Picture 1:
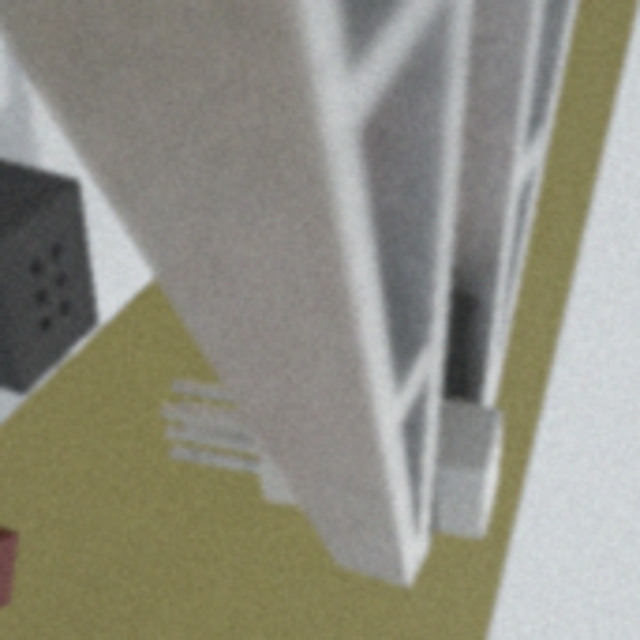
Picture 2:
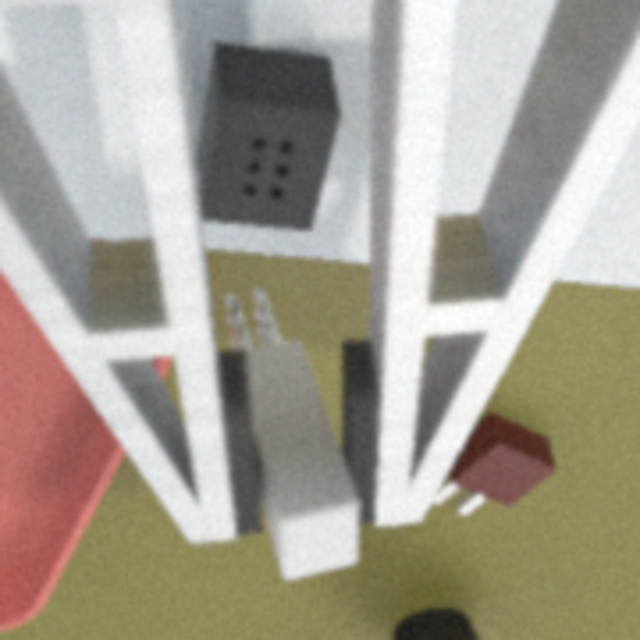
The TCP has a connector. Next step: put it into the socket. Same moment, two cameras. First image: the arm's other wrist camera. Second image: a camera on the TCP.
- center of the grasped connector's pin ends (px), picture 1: [173, 418]
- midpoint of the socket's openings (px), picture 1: [51, 288]
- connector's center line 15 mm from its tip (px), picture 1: [360, 451]
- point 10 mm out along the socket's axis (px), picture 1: [167, 321]
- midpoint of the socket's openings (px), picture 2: [268, 169]
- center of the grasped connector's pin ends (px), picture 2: [245, 315]
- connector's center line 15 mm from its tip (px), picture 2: [287, 442]
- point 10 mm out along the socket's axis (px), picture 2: [277, 243]
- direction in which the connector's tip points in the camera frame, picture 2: [-0.28, -0.78, 0.55]
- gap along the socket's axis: 11 mm
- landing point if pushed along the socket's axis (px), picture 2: [238, 236]
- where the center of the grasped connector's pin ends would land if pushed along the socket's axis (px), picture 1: [54, 382]

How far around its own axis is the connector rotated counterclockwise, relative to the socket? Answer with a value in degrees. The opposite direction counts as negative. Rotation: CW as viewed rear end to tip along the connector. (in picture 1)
12

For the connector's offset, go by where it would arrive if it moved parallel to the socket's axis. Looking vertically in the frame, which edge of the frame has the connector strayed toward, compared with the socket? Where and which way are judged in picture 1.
The bottom edge

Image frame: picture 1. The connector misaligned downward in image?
Yes

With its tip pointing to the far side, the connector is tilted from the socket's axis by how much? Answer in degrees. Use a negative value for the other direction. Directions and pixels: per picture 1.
-7

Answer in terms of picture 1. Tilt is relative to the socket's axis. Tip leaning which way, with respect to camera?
Toward the camera.

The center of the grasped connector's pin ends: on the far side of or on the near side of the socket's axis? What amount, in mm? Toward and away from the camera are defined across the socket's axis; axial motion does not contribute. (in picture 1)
4 mm to the far side

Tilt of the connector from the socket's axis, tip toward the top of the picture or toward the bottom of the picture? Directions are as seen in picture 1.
down

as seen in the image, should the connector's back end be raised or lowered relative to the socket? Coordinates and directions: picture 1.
it should be lowered.
